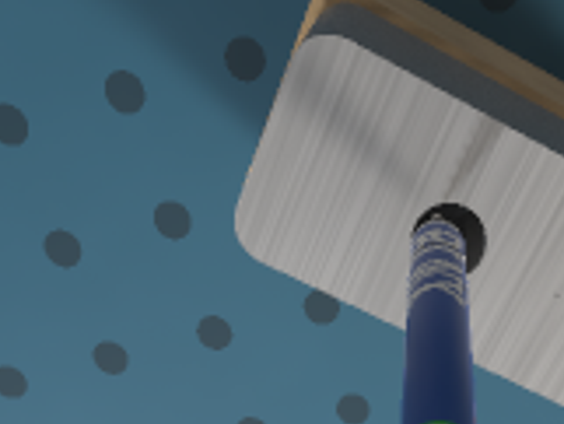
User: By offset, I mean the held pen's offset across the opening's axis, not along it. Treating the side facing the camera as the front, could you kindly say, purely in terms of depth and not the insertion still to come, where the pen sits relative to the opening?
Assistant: In front of it
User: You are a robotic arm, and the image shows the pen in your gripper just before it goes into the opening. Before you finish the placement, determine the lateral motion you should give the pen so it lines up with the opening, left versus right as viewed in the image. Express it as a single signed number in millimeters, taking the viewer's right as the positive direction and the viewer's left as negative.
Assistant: +1.9 mm
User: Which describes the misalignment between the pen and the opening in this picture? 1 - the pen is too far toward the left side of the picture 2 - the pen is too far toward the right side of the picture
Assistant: 1
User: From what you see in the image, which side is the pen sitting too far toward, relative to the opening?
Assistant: The left
